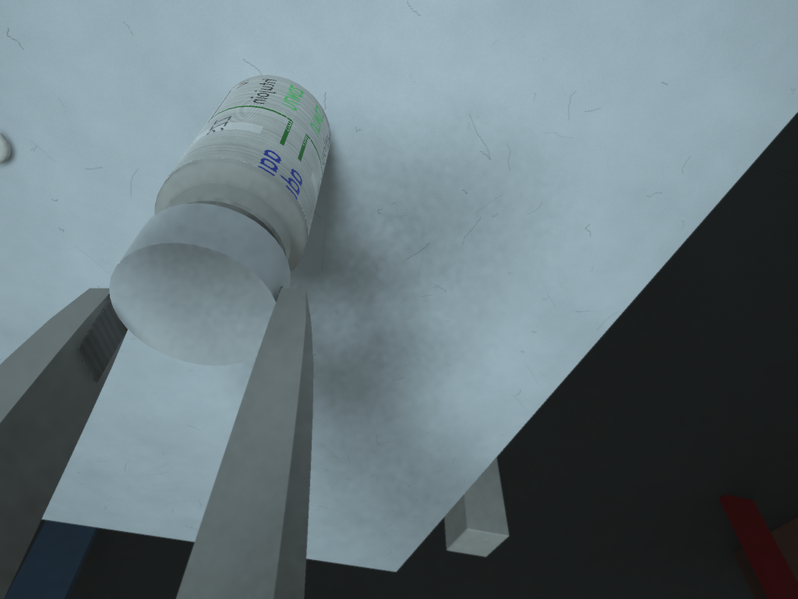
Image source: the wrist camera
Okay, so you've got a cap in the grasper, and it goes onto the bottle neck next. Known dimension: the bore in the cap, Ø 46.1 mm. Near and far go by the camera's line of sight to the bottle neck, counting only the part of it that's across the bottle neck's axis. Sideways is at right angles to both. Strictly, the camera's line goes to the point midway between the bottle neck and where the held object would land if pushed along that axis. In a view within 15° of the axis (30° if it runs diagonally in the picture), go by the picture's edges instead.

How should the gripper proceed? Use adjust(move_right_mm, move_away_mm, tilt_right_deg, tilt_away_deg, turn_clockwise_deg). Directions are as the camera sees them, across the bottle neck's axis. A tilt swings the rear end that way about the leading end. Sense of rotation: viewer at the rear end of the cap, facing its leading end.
adjust(0.0, 0.0, 0, 0, 0)
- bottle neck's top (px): [221, 254]
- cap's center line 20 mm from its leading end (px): [198, 307]
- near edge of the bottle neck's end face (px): [241, 208]
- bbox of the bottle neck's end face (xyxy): [157, 200, 283, 301]
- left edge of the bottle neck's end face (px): [158, 228]
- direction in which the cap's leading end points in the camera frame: [0.00, -0.66, 0.75]
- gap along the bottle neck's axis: 7.5 mm
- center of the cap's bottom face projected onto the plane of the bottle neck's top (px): [221, 254]
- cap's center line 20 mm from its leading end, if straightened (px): [198, 307]
